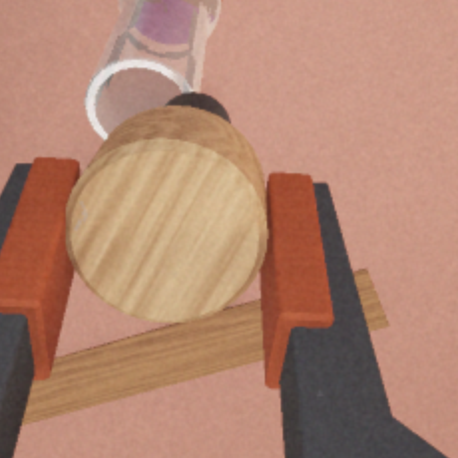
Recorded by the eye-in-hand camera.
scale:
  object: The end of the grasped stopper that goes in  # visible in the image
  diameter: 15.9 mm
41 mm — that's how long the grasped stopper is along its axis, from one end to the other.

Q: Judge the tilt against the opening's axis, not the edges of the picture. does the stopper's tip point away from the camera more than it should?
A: yes
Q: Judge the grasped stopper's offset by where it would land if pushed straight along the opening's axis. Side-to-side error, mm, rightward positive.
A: 9.5 mm
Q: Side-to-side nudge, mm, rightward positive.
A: -9.5 mm
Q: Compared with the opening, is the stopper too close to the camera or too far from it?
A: Too close
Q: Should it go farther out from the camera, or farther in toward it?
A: Farther out from the camera, 3.8 mm.
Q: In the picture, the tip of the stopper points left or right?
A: right
